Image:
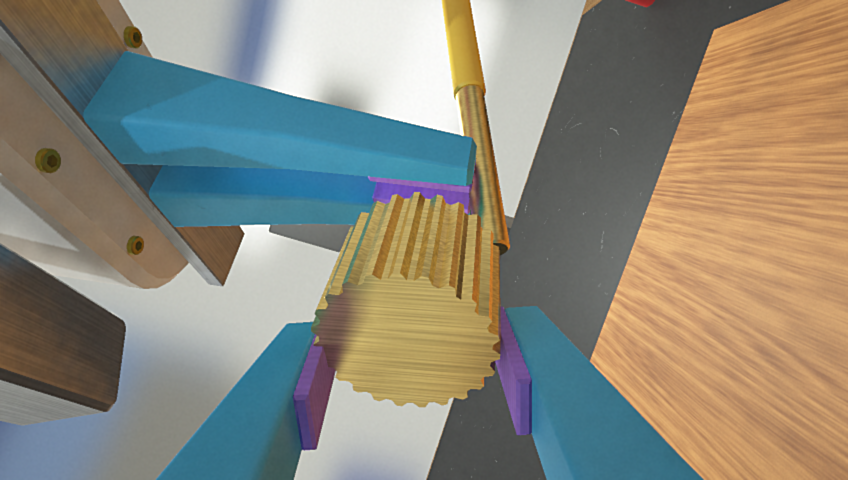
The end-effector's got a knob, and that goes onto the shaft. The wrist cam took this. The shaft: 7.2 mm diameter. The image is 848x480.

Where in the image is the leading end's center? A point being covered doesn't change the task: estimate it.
(421, 259)
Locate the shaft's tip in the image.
(493, 250)
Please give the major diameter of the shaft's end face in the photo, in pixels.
29
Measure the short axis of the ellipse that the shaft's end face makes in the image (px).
14
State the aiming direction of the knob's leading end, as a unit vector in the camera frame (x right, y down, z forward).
[0.12, -0.58, 0.81]
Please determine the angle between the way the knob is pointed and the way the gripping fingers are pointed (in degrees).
19
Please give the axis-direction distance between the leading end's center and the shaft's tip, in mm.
6.5
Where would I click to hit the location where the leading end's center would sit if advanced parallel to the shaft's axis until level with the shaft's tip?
(419, 230)
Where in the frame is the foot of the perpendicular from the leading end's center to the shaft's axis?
(497, 277)
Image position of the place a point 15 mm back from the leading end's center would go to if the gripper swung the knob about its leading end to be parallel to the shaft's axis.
(427, 335)
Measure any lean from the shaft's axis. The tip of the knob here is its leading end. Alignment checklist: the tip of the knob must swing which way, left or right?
left
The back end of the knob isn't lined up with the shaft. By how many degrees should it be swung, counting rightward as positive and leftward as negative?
+7°
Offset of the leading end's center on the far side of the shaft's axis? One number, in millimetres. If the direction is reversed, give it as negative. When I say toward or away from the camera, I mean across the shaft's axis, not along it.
-11.3
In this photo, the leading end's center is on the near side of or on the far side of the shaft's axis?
near side
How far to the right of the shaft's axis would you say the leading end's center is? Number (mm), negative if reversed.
-14.3
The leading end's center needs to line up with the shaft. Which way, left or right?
right
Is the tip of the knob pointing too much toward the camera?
No
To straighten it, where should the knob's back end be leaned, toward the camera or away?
It should be leaned away from the camera.
